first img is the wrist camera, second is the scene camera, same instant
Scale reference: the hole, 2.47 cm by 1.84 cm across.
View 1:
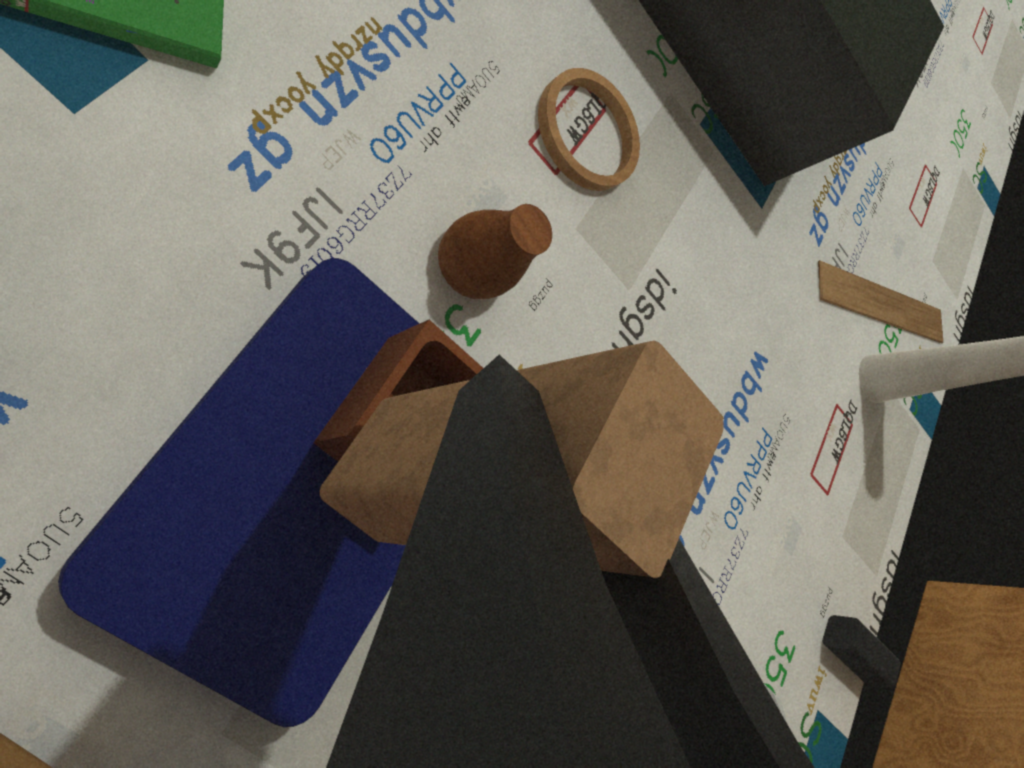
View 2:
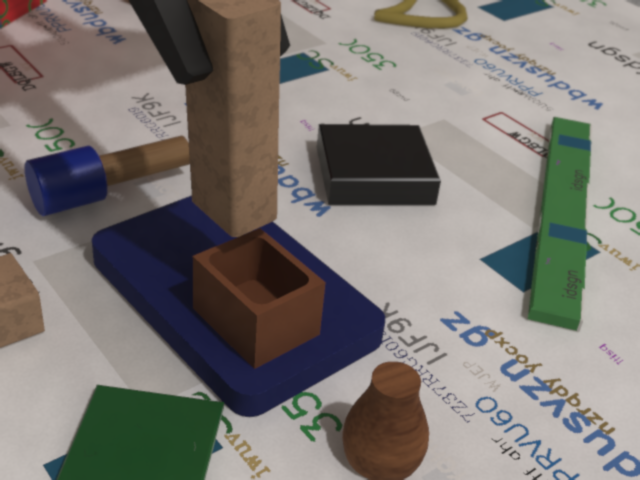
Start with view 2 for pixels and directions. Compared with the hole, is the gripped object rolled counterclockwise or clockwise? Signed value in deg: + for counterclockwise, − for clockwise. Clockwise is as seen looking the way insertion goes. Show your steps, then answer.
Across its leading end, its midline runs from (210, 218) to (256, 198)
Matched to the hole, that would run from (211, 218) to (256, 198)
So it's rolled about 1° clockwise
So: -1

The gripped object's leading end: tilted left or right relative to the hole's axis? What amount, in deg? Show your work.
Leading end at (234, 208)
50 mm back along its center line: (230, 43)
If it were straight, that would be at (238, 41)
The difference has a component of 7.7 px left
At about 4.16 px/mm, that's 7.7 / 4.16 = 1.9 mm
Its back end leans asin(1.9 / 50) = 2° that way, so its leading end points right
So: right, 2°

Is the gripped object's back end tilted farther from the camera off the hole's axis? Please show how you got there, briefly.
Leading end at (234, 208)
50 mm back along its center line: (230, 43)
If it were straight, that would be at (238, 41)
The difference has a component of 2.9 px closer to the camera
At about 1.82 px/mm, that's 2.9 / 1.82 = 1.6 mm
Its back end leans asin(1.6 / 50) = 2° that way, so its leading end points farther from the camera
So: no

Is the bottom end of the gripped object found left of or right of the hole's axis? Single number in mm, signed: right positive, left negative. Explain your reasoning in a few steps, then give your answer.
Leading end at (234, 208), hole at (258, 269)
Gap along the axis ≈ 7.6 mm
Pushed straight in, it lands at (233, 230)
Its miss has a component of 26.3 px left
Scale that way ≈ 3.65 px/mm
Offset = 26.3 / 3.65 = 7.2 mm
So: -7.2

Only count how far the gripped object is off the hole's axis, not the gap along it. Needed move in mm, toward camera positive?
16.7 mm
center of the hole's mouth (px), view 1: (434, 410)
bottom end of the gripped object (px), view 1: (385, 468)
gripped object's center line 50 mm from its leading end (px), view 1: (576, 459)
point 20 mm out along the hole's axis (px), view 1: (488, 397)
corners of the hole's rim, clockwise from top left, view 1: (431, 333), (495, 390), (436, 489), (363, 432)
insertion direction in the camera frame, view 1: [-0.56, 0.14, 0.81]
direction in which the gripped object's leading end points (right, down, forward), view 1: [-0.60, 0.12, 0.79]
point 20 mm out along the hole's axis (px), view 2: (261, 208)
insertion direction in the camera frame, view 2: [-0.08, 0.79, 0.61]
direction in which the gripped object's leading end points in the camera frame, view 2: [-0.04, 0.77, 0.64]
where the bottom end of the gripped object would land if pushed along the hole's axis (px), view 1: (367, 470)
